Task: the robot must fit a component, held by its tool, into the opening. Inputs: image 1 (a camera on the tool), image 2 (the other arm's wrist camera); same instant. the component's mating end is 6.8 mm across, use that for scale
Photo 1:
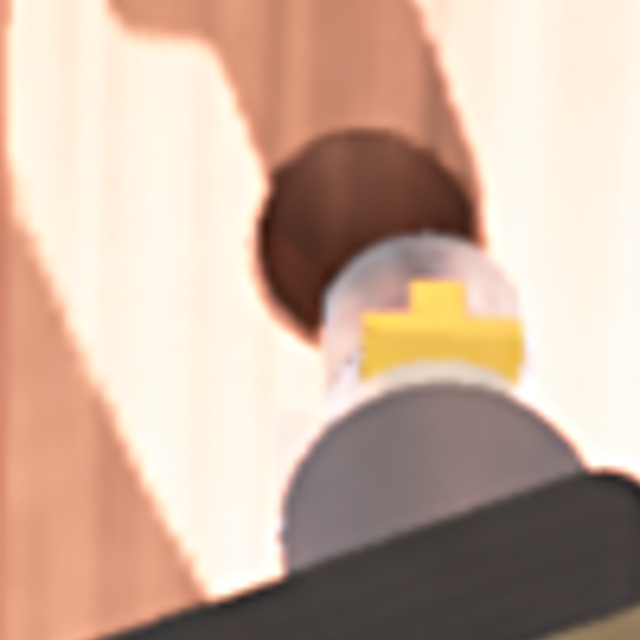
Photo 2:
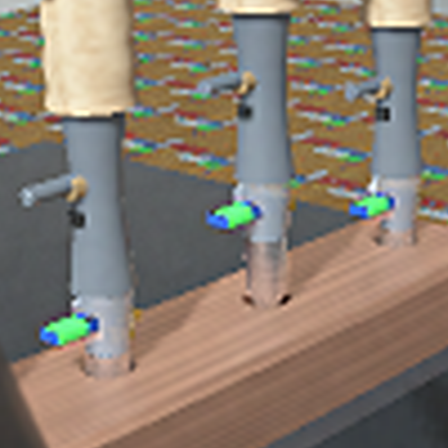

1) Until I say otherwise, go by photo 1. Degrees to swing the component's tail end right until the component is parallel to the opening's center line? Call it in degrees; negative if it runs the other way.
0
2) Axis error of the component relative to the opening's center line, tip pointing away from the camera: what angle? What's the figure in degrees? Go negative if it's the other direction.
0
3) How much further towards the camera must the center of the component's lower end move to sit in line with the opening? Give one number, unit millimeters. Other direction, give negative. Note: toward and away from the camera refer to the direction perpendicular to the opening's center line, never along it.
2.2
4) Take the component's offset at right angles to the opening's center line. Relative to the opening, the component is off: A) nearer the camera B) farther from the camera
B
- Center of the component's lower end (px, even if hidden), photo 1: [422, 306]
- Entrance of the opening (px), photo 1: [366, 245]
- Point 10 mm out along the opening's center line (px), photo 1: [370, 341]
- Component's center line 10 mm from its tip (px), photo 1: [430, 405]
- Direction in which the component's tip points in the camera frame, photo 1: [-0.04, -0.35, 0.93]
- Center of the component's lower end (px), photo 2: [267, 303]
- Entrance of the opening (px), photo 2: [266, 298]
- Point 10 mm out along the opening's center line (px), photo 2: [265, 240]
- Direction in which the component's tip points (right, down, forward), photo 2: [0.04, 0.96, 0.27]
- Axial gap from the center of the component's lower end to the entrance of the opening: 0.2 mm
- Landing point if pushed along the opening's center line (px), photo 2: [267, 304]
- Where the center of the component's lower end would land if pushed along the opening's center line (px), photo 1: [422, 304]
